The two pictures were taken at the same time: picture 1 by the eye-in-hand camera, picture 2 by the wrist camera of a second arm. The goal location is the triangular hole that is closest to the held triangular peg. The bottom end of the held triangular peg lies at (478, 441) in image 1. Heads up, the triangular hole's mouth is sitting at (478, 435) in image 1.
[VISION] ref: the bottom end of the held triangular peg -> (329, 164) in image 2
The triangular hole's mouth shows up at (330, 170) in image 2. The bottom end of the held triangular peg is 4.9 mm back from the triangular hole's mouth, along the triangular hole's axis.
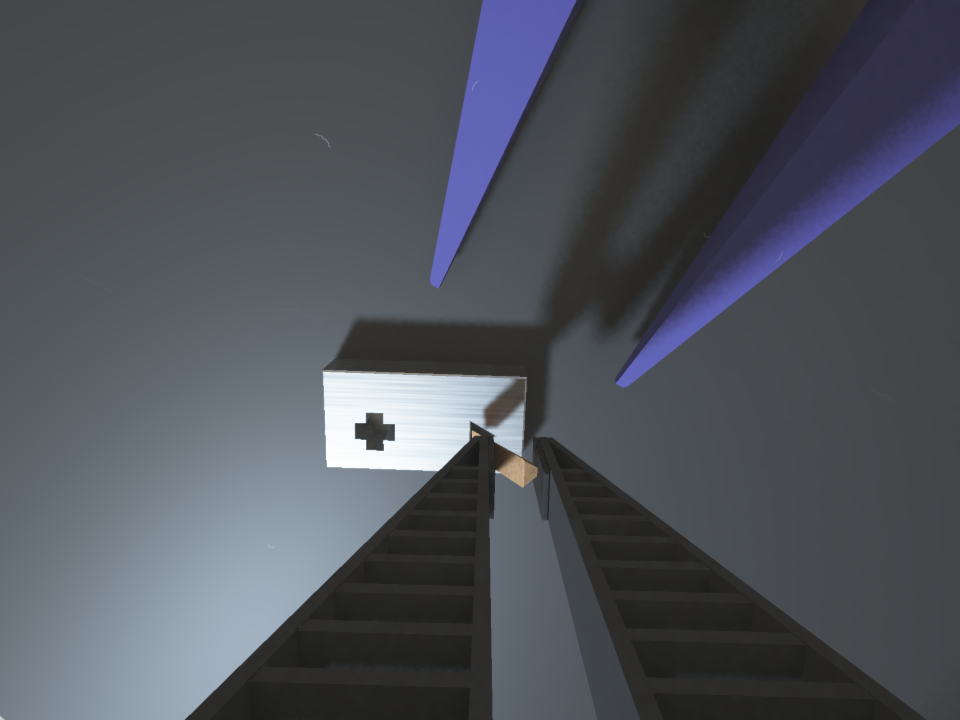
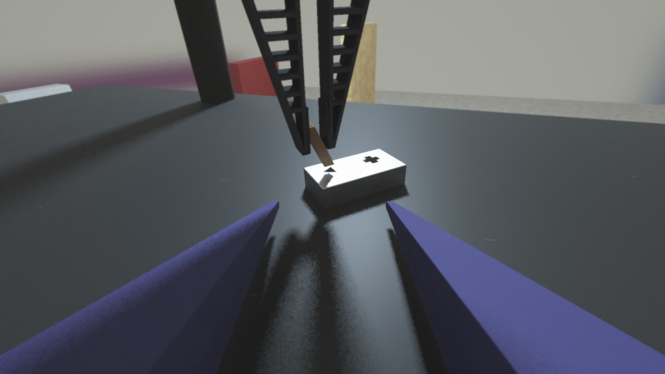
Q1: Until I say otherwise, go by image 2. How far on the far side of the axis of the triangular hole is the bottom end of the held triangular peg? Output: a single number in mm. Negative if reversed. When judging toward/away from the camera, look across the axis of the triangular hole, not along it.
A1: 0.0
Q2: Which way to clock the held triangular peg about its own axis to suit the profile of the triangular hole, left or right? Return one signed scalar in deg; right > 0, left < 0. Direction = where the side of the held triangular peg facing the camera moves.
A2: 0
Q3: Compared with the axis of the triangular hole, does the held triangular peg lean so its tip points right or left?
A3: Right
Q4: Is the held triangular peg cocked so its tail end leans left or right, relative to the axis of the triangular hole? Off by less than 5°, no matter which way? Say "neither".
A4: Left
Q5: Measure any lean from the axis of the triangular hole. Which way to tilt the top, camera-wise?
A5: Away from the camera.
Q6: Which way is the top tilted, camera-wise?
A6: Toward the camera.
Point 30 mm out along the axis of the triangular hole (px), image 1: (475, 476)
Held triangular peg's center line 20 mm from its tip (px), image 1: (506, 457)
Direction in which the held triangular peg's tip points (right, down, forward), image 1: [-0.40, -0.10, 0.91]
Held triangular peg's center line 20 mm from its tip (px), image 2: (318, 143)
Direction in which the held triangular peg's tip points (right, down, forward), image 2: [0.35, 0.61, 0.71]
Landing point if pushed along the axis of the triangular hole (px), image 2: (330, 170)
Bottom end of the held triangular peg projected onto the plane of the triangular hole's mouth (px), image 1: (478, 435)
